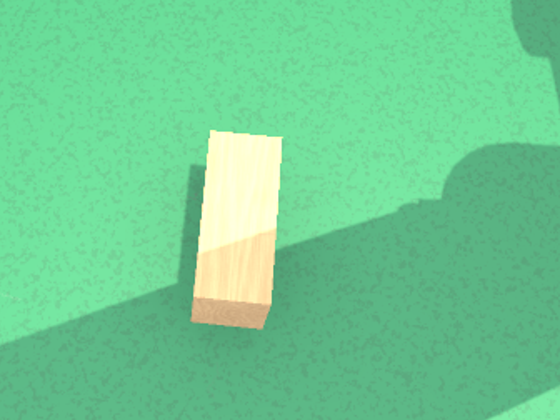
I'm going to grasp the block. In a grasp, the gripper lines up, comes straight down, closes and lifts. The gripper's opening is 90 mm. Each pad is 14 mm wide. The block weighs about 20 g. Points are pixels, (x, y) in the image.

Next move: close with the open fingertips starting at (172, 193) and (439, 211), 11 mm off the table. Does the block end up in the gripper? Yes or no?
Yes
